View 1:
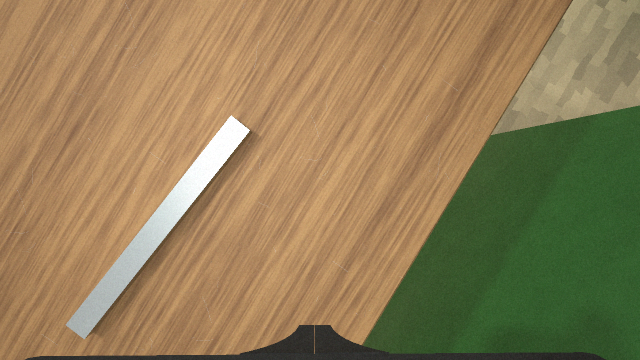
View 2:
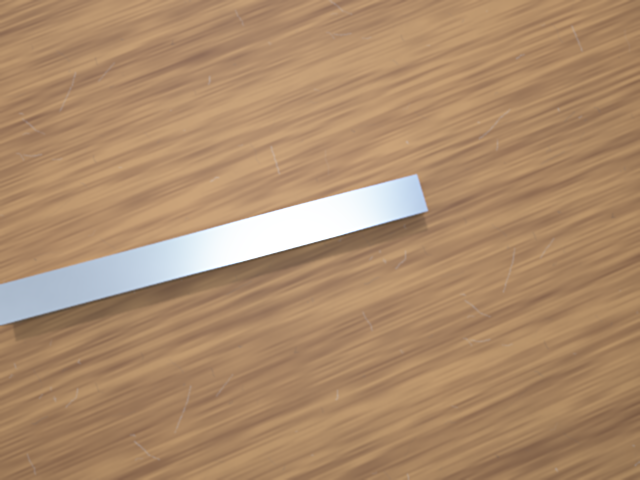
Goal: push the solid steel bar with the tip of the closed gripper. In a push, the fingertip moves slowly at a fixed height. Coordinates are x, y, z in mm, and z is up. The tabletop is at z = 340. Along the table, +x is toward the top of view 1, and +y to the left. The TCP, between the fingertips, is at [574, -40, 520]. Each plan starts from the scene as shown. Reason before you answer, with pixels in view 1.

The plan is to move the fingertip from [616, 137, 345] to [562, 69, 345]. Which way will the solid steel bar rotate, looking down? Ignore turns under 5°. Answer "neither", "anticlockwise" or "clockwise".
Center of mass: [160, 226]
Path: [105, 188] to [186, 252]
Looking along the push, its line passes 5 mm right of the center of mass.
Pushing on the right turns it counterclockwise.
Answer: anticlockwise

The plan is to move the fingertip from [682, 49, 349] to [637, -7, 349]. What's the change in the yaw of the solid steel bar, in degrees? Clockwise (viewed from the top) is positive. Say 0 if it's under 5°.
Center of mass: [160, 226]
Path: [208, 110] to [275, 164]
Looking along the push, its line passes 102 mm left of the center of mass.
Pushing on the left turns it clockwise.
Answer: 22

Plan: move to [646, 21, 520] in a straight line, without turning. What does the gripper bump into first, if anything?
Path of the gripper's tip: [314, 330] to [142, 131]
Height above the table: 180 mm to 180 mm
Nothing is in the way.
Answer: Nothing

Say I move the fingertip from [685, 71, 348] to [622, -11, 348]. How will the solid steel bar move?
Center of mass: [160, 226]
Path: [181, 107] to [279, 182]
Looking along the push, its line passes 91 mm left of the center of mass.
Pushing on the left turns it clockwise.
Answer: It slides, and turns clockwise by about 25° (seen from above).

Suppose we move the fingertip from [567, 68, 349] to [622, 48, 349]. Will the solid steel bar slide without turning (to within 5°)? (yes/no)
Center of mass: [160, 226]
Path: [186, 248] to [209, 181]
Looking along the push, its line passes 27 mm right of the center of mass.
The fingertip meets that side 71° from head-on, so it slides along it, and the force ends up near the center of mass.
Answer: yes
